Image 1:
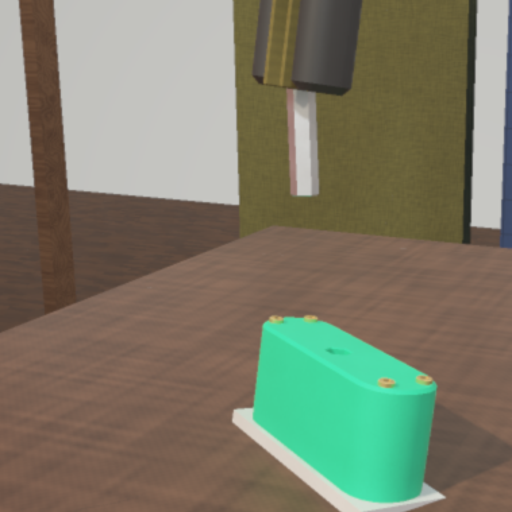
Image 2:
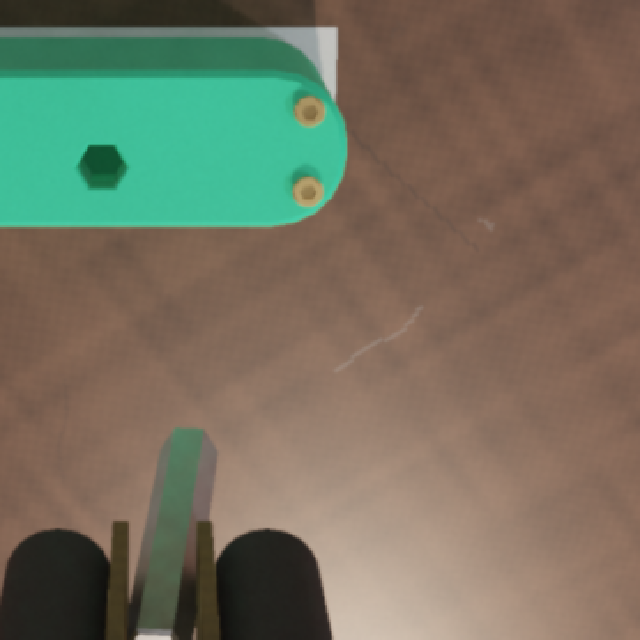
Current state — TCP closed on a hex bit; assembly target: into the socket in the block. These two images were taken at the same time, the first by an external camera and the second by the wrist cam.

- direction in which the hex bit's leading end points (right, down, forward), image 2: [0.11, -0.34, 0.94]
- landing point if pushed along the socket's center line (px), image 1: [284, 368]
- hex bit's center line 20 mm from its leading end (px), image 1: [301, 112]
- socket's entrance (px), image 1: [338, 351]
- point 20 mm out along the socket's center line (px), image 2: [95, 205]
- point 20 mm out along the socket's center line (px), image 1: [347, 280]
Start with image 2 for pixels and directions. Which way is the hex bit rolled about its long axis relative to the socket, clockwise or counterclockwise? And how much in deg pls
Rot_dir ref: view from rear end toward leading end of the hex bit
0°
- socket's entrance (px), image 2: [101, 166]
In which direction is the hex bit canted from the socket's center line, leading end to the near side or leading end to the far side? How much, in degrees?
near side, 7°
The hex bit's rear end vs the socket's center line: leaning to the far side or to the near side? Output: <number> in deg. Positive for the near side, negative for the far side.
-7
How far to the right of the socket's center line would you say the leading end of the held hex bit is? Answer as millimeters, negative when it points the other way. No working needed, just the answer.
12.7
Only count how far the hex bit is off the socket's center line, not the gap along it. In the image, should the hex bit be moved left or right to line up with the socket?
Left
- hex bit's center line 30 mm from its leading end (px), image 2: [162, 611]
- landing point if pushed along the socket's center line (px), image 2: [184, 318]
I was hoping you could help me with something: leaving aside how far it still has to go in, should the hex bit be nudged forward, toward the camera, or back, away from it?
forward
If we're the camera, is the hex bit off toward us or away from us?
away from us
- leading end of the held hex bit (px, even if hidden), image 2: [189, 448]
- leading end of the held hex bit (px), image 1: [305, 196]
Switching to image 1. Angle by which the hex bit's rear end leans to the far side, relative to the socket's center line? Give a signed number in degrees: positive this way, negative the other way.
2
